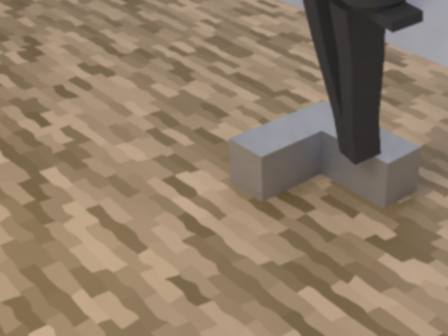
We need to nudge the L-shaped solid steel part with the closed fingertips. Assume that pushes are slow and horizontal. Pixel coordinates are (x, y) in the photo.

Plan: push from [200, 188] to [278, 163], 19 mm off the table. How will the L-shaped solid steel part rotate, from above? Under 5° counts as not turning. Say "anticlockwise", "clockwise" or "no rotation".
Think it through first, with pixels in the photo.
In the photo, it goes mostly right.
The center of mass is at [324, 153]. Projected to the push's height, it's at [324, 148].
The push's line passes through the center of mass.
Pushing right, through the center of mass, slides it with almost no turn.
Answer: no rotation
